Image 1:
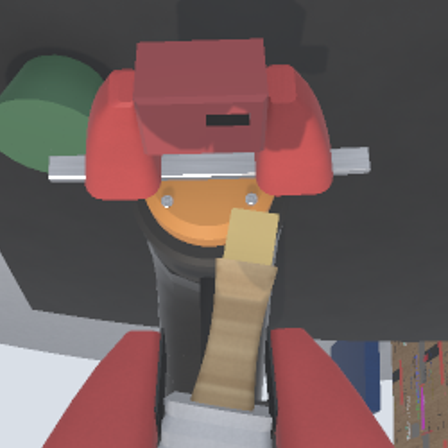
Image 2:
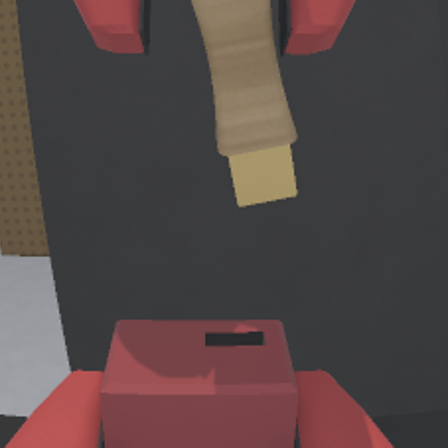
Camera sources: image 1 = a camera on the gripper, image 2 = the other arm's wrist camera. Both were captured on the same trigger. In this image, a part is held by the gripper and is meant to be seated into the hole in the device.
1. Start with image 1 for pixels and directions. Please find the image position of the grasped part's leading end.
[255, 212]
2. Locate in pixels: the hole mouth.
[228, 120]
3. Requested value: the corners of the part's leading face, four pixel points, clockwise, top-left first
[233, 207], [278, 214], [277, 218], [233, 211]
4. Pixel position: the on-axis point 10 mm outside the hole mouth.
[229, 150]
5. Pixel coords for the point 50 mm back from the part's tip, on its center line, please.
[220, 416]
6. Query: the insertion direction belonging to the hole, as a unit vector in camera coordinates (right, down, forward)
[0.00, -0.77, 0.64]
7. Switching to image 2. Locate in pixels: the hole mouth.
[234, 338]
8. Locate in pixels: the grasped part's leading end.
[266, 194]
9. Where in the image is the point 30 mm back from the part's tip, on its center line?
[241, 53]
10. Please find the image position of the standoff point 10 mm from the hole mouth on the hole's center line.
[235, 296]
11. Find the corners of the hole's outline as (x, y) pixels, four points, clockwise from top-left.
[205, 332], [263, 331], [265, 345], [205, 346]
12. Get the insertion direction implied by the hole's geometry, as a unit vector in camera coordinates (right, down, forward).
[0.00, 0.99, 0.16]
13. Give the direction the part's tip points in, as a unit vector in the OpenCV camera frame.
[0.19, 0.89, 0.40]
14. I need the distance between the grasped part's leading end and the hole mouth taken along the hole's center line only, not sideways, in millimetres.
30.5 mm
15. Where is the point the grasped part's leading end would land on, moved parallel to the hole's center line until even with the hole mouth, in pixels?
[261, 330]
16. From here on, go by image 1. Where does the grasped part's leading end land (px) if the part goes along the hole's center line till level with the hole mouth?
[249, 112]
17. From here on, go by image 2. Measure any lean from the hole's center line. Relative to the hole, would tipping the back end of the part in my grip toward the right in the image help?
Yes
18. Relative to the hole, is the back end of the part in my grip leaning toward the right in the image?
No
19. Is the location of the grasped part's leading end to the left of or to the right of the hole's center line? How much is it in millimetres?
Right, 5.5 mm
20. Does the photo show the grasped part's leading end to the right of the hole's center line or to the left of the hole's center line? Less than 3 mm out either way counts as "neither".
Right
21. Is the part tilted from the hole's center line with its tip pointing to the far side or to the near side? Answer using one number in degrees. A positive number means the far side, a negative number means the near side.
+16
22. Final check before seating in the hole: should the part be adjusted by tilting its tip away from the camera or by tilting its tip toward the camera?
It should be adjusted by tilting its tip 16° toward the camera.
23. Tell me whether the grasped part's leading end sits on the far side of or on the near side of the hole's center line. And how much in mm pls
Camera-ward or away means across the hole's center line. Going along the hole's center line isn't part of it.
Far side, 3.6 mm
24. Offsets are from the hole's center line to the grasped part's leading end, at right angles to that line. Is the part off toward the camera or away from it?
away
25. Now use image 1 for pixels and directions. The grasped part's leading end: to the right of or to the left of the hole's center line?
Right
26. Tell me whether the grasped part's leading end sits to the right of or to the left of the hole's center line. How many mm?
Right, 5.9 mm
